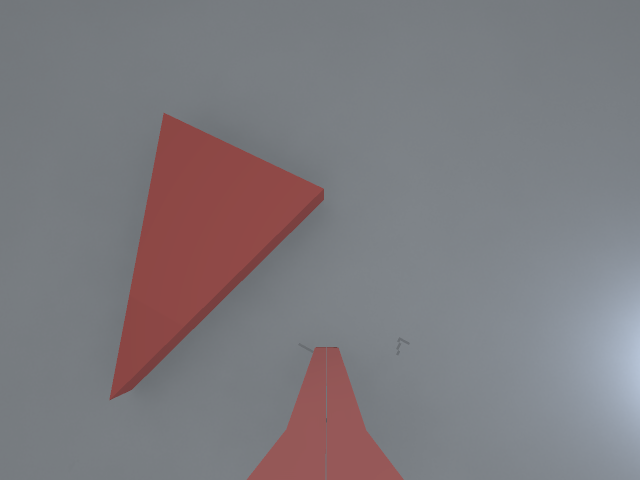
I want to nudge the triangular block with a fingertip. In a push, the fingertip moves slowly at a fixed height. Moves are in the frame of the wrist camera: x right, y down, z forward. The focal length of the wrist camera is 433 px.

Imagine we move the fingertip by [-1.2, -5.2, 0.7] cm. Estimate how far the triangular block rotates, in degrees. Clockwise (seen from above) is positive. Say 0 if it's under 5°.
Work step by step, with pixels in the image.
The push goes from [326, 352] to [289, 184].
In the image, it goes mostly up.
The center of mass is at [206, 233].
The push's line passes right of the center of mass.
Pushing up, right of the center of mass, turns it counterclockwise.
Answer: -19
